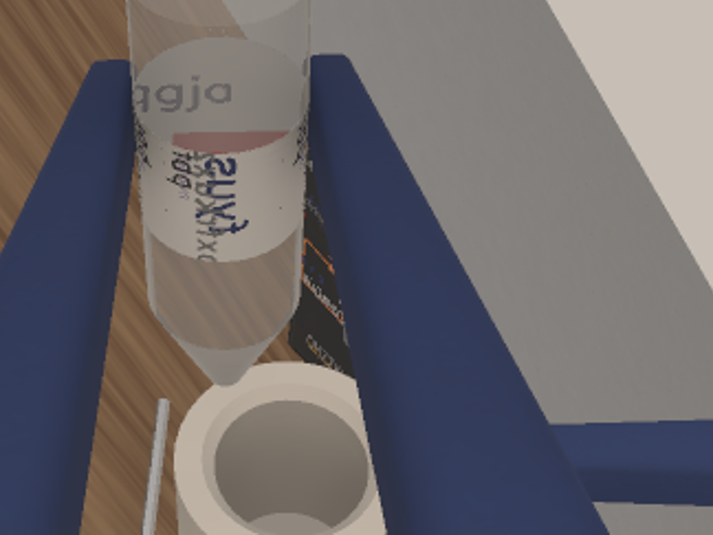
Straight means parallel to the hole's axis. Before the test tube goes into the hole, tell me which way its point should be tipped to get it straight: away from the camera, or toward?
Toward
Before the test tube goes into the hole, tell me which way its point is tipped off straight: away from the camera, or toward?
Away
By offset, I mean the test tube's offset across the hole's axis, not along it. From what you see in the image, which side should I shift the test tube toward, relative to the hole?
The right
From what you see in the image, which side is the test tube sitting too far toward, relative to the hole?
The left
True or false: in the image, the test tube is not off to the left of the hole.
False
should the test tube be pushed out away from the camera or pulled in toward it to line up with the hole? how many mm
pulled in toward the camera, 3 mm
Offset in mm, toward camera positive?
-3 mm
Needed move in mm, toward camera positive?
3 mm
